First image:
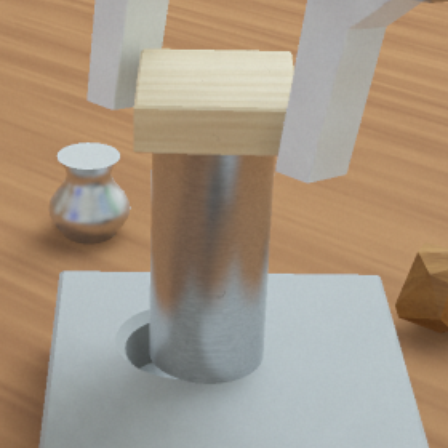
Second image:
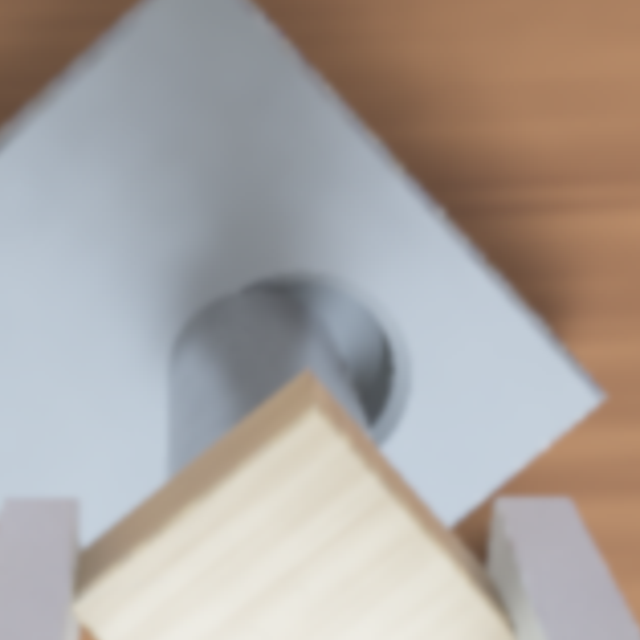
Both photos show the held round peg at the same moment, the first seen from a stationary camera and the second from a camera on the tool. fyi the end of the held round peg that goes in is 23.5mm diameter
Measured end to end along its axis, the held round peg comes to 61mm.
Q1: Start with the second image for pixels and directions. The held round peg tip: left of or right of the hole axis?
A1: Left

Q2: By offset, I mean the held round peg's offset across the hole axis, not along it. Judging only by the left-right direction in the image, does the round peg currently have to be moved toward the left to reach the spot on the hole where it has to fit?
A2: No

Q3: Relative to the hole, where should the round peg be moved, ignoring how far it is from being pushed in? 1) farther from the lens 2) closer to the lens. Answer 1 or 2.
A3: 1

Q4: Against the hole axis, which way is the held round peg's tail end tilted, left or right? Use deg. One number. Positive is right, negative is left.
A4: 0.0

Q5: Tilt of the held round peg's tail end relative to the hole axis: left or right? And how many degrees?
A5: 0.0 degrees
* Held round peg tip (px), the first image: [206, 351]
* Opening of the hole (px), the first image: [185, 340]
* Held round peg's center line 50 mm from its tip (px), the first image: [214, 129]
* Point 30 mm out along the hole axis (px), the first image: [188, 212]
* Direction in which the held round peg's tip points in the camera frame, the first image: [0.01, 0.88, 0.47]
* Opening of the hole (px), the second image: [301, 377]
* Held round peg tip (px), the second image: [256, 375]
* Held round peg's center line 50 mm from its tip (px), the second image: [285, 565]
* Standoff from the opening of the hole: 0 mm
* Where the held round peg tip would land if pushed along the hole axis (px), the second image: [256, 374]
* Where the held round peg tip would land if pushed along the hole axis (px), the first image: [206, 352]

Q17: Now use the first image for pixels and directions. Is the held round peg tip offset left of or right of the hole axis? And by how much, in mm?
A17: Right, 4 mm

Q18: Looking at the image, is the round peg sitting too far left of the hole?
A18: No
